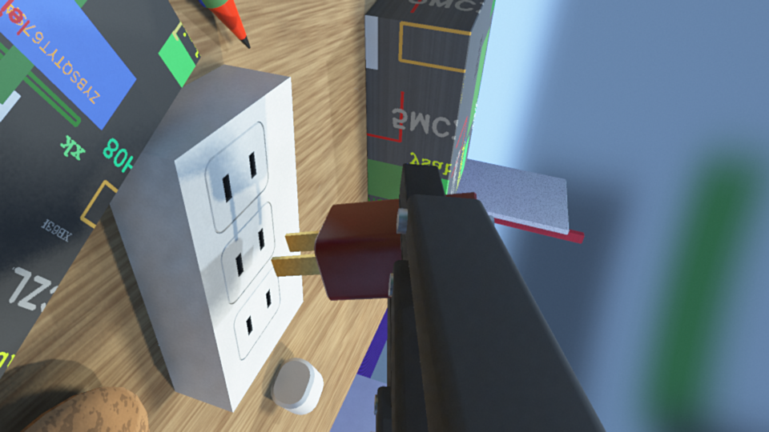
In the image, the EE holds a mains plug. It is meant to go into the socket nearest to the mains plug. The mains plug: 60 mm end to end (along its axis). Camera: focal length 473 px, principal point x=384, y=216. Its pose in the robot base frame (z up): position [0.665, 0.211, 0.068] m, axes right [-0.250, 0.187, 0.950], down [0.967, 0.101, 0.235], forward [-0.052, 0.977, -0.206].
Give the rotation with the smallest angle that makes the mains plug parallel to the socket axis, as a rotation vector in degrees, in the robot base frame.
[-1, 18, 0]

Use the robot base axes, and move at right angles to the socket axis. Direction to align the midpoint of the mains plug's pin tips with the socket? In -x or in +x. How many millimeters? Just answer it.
1 mm +x

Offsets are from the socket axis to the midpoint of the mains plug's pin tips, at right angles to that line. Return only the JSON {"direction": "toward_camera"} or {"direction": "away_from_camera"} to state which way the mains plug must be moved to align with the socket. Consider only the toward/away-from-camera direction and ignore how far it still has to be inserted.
{"direction": "toward_camera"}

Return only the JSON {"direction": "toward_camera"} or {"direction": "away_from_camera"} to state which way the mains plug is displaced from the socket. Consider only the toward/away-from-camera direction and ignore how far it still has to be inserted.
{"direction": "away_from_camera"}

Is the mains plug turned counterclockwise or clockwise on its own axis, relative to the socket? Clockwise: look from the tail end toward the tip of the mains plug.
Clockwise

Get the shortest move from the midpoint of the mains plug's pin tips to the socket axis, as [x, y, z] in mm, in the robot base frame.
[1.5, -1.3, 0.0]

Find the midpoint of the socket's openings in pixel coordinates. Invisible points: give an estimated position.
x=251, y=251

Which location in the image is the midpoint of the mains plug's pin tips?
x=280, y=254

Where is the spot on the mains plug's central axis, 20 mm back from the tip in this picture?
x=343, y=250

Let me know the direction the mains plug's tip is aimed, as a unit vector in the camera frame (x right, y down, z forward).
[-0.98, 0.08, 0.20]

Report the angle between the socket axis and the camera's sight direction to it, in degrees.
64.0

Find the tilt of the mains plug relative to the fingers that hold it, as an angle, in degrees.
82.8

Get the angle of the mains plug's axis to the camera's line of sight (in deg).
65.6

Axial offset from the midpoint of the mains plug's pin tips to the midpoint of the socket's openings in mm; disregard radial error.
9 mm

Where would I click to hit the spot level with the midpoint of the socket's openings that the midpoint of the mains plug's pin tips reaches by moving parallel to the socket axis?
x=254, y=247

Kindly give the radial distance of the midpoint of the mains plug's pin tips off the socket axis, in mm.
2
